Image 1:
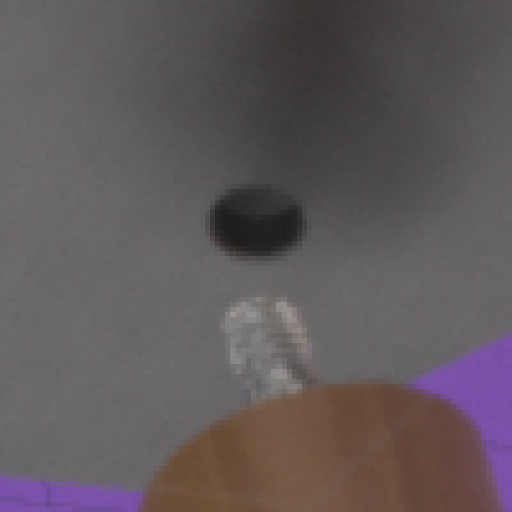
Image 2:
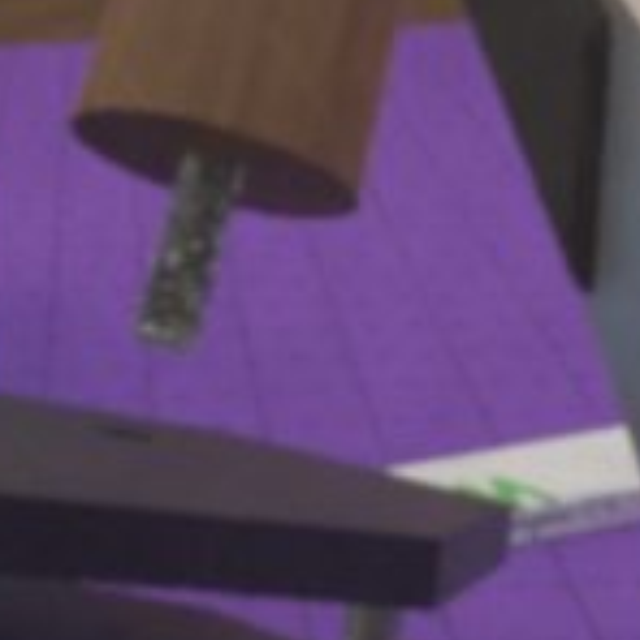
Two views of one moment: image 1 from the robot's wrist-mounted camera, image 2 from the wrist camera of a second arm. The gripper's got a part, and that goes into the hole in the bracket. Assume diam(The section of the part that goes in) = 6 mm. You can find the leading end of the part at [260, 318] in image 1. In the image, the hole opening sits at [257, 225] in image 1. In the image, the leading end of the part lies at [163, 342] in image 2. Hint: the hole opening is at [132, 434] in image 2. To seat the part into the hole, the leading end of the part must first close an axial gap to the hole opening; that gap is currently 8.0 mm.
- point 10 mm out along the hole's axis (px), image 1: [259, 322]
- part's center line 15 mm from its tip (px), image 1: [309, 481]
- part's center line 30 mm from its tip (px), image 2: [252, 24]
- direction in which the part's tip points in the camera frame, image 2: [-0.28, 0.88, -0.39]
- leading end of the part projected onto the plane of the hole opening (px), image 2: [150, 437]
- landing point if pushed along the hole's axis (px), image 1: [258, 240]
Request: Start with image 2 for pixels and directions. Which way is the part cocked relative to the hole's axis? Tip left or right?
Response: left
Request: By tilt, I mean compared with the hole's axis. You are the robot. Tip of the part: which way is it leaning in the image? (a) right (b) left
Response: b
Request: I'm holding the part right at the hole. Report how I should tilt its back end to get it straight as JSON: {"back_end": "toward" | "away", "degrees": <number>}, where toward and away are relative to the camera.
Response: {"back_end": "toward", "degrees": 12}
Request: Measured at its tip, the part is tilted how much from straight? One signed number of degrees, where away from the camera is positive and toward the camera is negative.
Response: -12°
